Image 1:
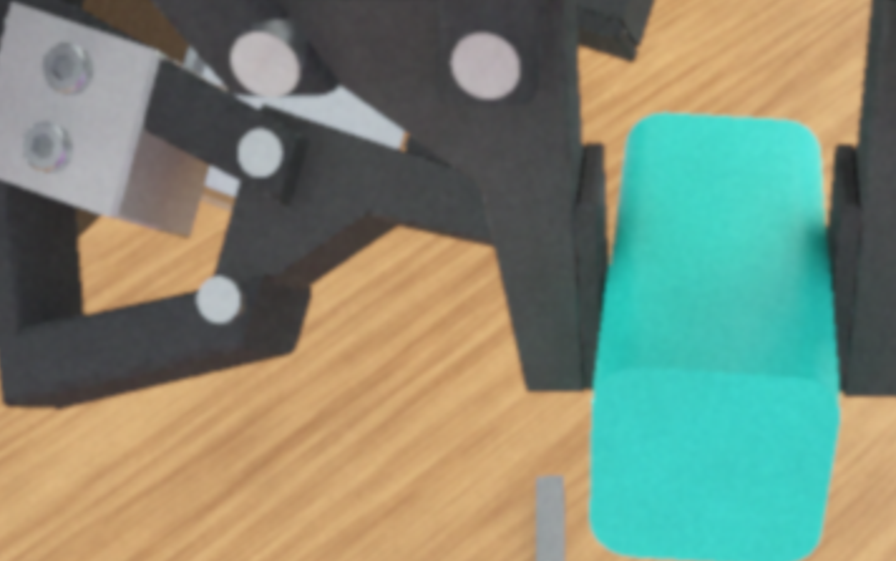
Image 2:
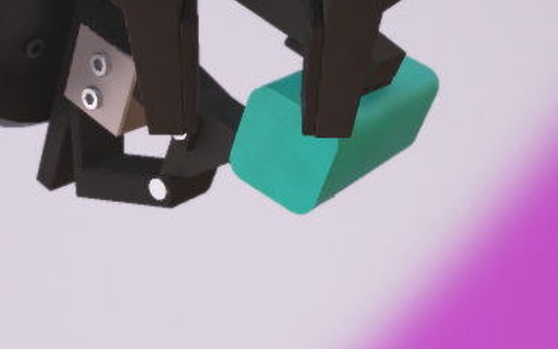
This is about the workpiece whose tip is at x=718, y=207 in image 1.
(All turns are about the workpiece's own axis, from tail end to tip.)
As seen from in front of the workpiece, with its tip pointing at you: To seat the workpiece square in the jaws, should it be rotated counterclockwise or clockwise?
clockwise

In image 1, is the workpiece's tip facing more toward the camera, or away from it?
away

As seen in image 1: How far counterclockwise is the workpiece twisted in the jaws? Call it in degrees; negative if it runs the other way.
-3
